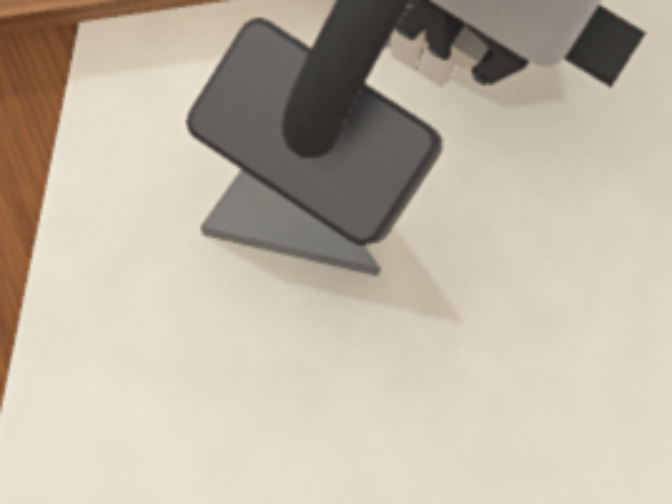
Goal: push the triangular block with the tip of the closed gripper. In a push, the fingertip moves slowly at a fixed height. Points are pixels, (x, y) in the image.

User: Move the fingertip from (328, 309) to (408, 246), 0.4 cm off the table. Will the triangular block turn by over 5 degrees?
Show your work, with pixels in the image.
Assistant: In the image, it goes mostly right.
The center of mass is at (285, 209).
The push's line passes below the center of mass.
Pushing right, below the center of mass, turns it counterclockwise.
Answer: Yes
